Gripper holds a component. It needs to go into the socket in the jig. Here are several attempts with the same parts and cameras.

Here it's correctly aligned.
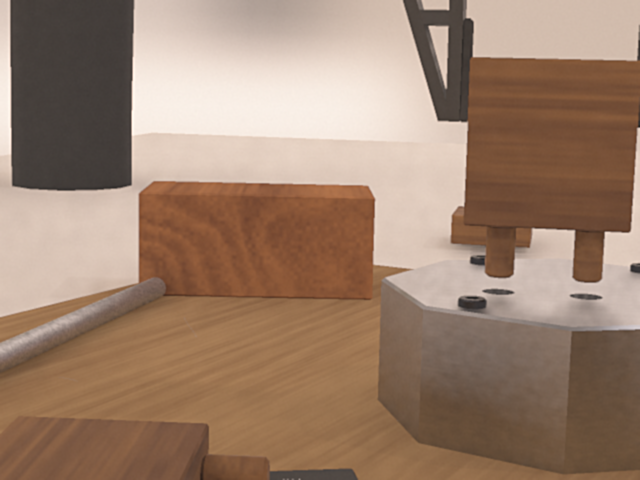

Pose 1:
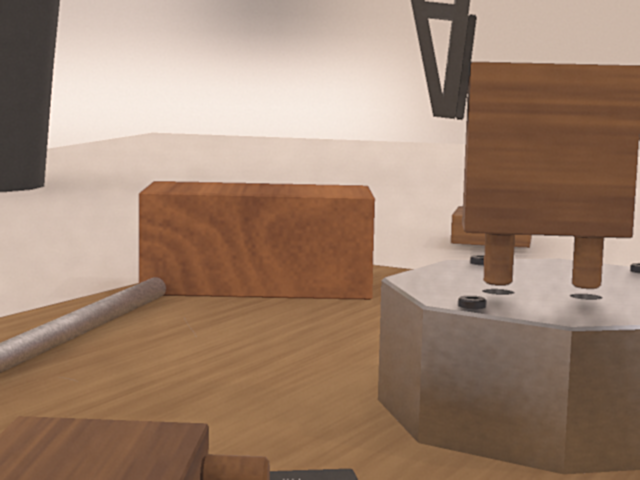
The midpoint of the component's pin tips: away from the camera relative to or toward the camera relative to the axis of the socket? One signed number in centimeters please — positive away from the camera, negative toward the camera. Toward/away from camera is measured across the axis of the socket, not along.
-0.3
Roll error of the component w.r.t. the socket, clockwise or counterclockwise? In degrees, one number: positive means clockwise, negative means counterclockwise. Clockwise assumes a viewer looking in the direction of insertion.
-5.1
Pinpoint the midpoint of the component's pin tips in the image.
(541,285)
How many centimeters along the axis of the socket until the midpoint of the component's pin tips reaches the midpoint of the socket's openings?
0.2 cm

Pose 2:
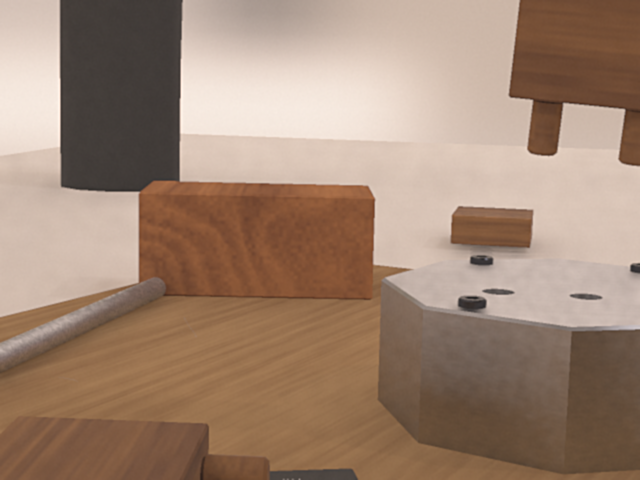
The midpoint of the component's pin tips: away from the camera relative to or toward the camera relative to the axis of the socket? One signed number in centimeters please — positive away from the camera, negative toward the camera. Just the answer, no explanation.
-0.4
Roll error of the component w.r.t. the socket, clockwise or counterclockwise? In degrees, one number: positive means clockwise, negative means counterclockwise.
2.5
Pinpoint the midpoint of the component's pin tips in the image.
(587,159)
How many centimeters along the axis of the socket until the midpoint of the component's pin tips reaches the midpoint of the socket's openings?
2.8 cm

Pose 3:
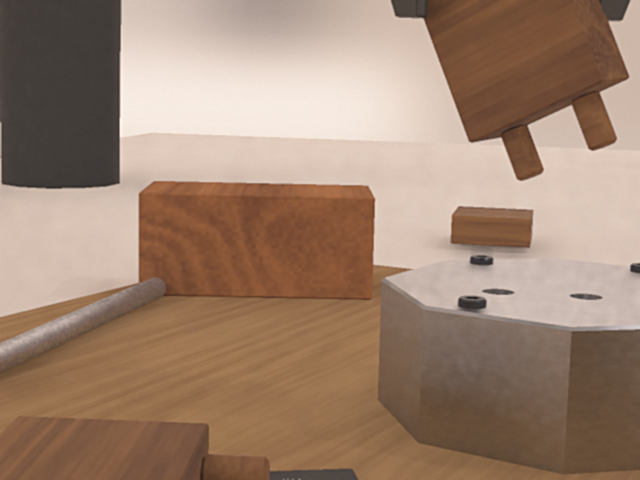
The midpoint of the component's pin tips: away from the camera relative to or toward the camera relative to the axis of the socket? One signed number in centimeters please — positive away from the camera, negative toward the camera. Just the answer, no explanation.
0.2
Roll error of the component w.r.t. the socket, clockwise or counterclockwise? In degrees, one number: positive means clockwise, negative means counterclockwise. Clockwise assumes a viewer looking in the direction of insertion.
30.9
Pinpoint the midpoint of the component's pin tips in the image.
(566,162)
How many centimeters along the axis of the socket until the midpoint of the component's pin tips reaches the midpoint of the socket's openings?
2.7 cm
